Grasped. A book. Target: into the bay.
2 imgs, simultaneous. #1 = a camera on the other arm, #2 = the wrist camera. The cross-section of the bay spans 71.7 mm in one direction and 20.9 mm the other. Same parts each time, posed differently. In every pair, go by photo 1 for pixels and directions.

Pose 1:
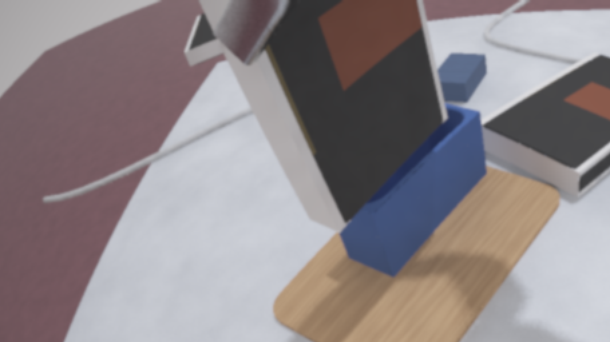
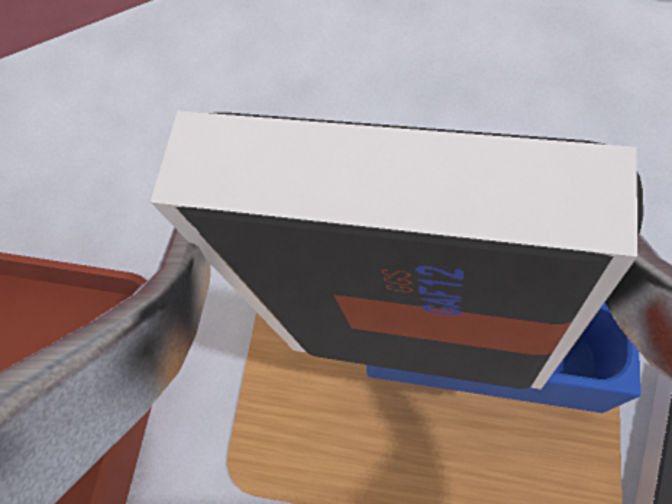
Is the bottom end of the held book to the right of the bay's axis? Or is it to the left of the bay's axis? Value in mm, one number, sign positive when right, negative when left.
-10.8
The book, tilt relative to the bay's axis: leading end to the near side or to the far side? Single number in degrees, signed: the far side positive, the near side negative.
4
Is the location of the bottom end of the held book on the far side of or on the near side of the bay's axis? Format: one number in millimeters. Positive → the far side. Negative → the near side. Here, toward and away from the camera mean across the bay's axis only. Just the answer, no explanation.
-24.2
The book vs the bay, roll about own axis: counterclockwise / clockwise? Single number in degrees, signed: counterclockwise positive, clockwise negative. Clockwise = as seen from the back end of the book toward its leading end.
-1
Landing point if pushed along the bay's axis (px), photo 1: [389, 189]

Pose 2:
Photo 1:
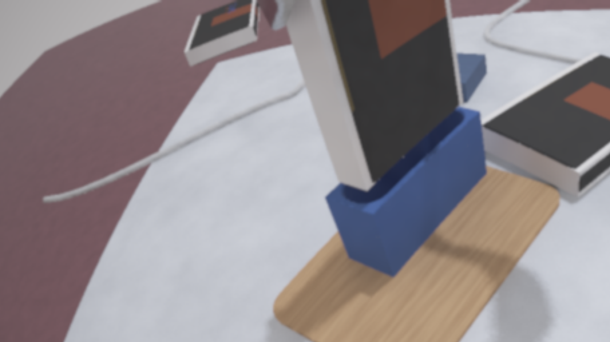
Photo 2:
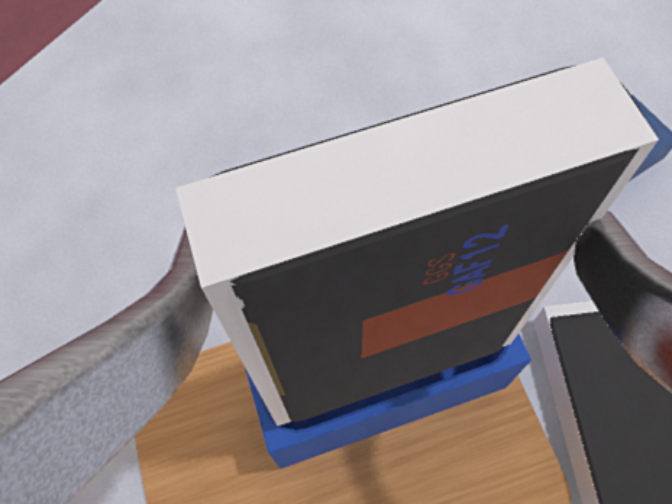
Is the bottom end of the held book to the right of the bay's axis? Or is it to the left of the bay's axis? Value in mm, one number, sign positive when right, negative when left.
0.6
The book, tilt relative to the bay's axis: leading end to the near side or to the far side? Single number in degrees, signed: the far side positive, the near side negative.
0
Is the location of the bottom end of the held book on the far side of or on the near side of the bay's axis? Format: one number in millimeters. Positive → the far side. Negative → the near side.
-0.5
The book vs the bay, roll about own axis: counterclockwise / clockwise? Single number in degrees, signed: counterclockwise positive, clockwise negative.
0
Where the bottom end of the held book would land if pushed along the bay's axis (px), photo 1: [407, 149]
